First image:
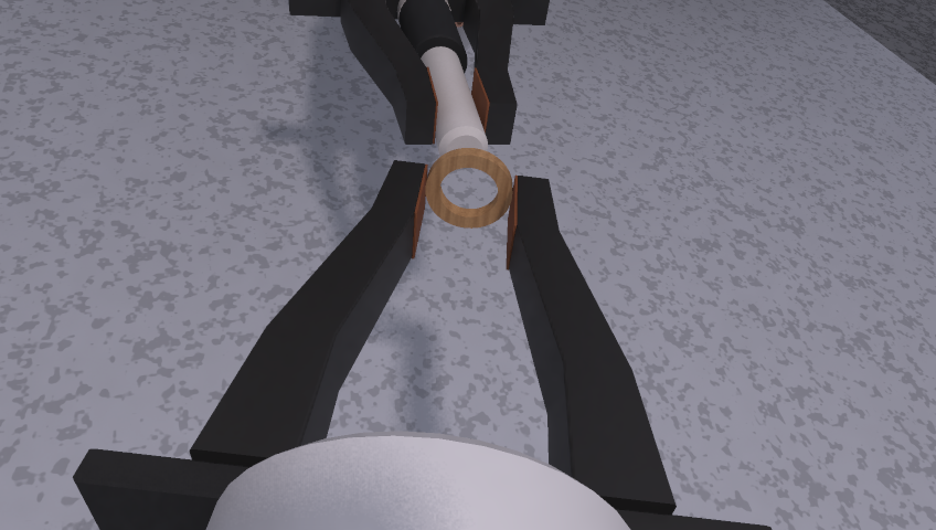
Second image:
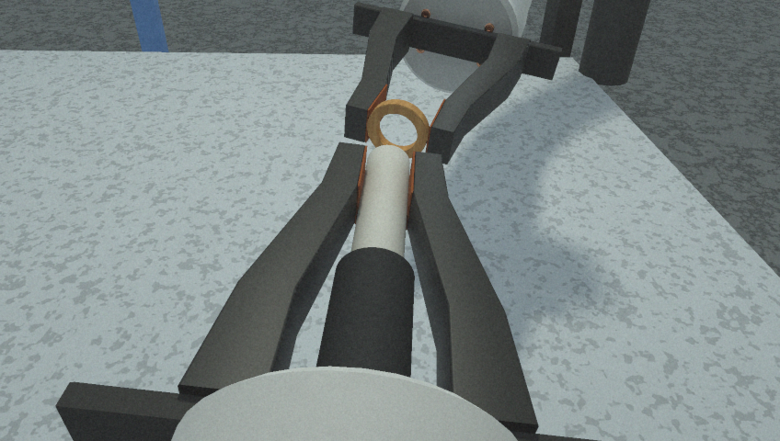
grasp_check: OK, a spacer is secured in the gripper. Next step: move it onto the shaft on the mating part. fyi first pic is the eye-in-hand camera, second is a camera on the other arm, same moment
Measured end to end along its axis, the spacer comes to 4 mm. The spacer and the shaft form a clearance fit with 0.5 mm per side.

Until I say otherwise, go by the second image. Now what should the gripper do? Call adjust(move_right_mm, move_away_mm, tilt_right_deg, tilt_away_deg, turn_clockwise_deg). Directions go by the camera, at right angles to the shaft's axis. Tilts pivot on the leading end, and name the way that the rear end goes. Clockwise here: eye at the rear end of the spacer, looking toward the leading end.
adjust(-1.7, 0.9, -14, 2, 0)
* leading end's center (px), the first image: (469, 185)
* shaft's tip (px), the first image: (464, 151)
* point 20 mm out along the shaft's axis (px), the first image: (476, 190)
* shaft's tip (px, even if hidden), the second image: (388, 160)
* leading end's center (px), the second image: (396, 132)
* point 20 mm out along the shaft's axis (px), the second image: (392, 132)
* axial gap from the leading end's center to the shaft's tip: 18.6 mm
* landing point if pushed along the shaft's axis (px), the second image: (393, 158)
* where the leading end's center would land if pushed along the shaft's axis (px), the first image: (459, 148)
